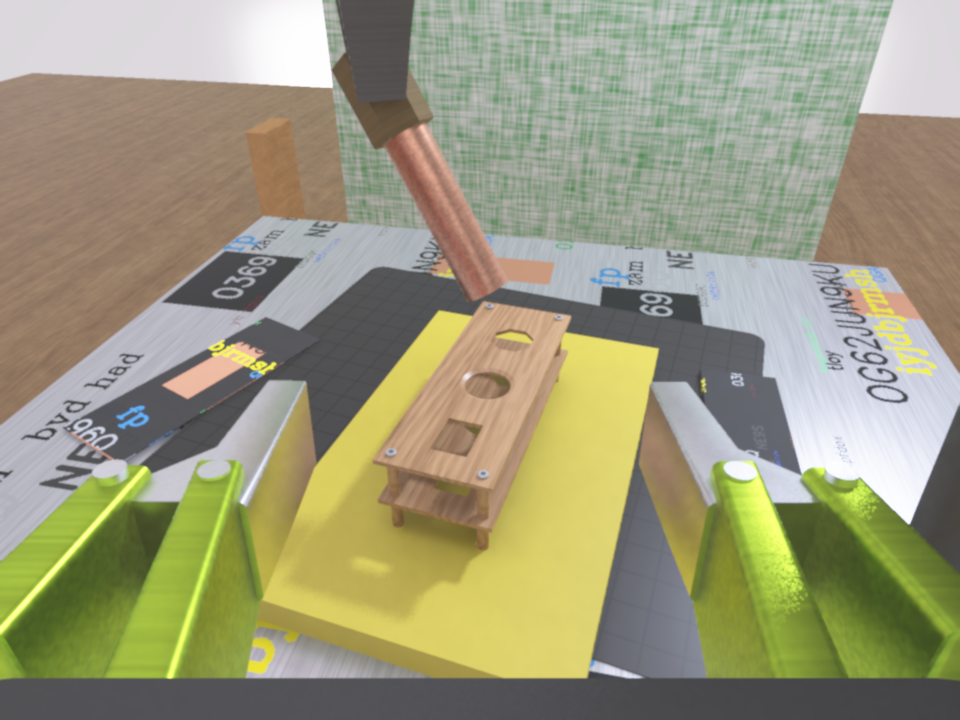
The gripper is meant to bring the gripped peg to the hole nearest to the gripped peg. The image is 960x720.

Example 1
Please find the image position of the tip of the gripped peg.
(487, 290)

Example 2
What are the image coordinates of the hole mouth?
(487, 383)

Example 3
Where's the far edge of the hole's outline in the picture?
(487, 370)

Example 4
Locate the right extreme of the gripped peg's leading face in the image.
(507, 280)

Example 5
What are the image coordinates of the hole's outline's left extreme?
(464, 383)

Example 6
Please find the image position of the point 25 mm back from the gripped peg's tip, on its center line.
(459, 237)

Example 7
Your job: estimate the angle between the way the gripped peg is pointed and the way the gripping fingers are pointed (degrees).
33

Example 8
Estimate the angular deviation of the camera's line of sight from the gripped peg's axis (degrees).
82

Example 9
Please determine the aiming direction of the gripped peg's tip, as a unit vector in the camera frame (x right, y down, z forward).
[0.47, 0.85, 0.23]

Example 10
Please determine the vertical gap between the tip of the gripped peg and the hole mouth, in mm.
47.9

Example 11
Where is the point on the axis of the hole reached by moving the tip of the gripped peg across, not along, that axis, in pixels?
(488, 291)

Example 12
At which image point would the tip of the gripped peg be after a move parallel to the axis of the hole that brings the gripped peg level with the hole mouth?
(487, 383)

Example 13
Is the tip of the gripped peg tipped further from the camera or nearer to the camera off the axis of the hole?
Nearer

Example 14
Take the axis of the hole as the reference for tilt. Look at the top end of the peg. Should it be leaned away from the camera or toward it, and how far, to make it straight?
Toward the camera, 19 degrees

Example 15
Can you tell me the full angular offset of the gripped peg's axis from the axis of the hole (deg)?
33
